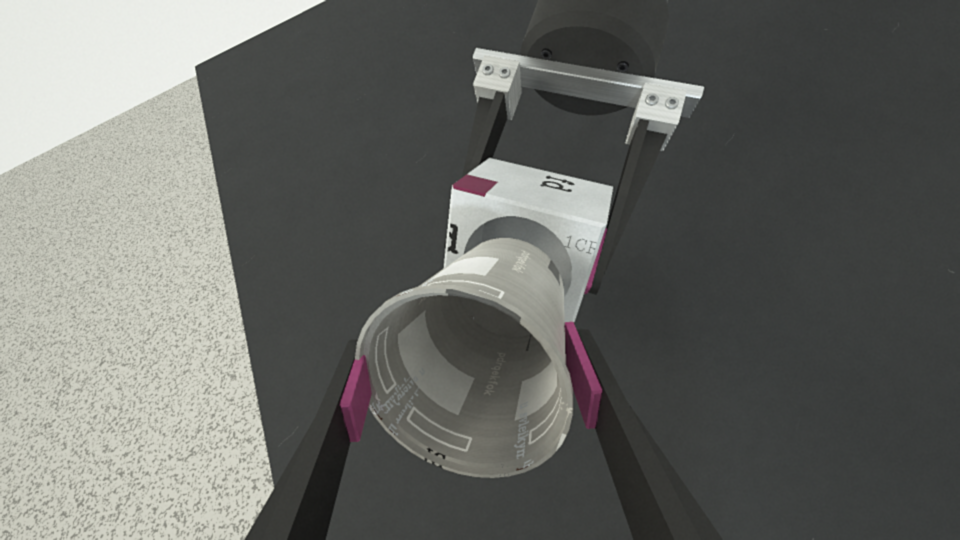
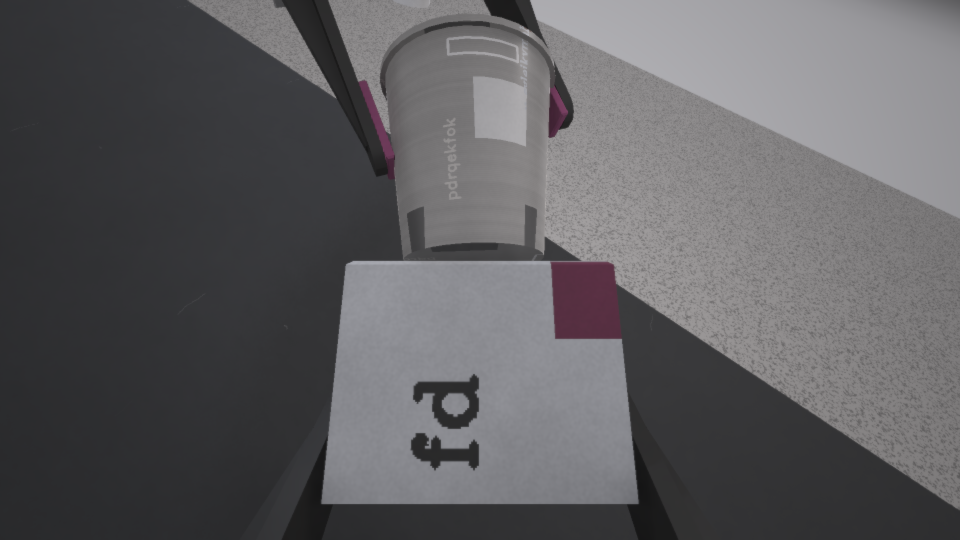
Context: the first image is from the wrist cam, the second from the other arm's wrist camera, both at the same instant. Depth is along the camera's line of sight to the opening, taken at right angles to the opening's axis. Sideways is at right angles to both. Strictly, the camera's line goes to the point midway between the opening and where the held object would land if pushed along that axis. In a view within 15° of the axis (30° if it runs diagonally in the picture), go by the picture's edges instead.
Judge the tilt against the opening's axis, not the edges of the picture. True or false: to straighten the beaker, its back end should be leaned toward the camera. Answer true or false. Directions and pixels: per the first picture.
false

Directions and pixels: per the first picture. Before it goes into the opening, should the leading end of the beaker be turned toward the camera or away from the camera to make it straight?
toward

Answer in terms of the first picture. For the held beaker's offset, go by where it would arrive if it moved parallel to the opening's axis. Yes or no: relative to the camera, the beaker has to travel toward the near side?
Yes

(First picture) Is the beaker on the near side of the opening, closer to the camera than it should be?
No
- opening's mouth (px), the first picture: (515, 269)
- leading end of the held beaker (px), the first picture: (508, 290)
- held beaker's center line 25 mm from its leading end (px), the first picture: (490, 325)
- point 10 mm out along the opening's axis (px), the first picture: (508, 282)
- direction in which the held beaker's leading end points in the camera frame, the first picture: [0.28, -0.38, 0.88]
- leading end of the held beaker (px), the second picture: (473, 260)
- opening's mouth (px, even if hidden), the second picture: (475, 289)
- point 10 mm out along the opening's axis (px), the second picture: (475, 253)
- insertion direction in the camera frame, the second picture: [0.00, 0.96, -0.29]
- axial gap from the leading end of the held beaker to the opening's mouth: 9.3 mm
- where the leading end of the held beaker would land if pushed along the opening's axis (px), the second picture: (473, 292)
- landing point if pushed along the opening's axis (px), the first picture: (514, 278)
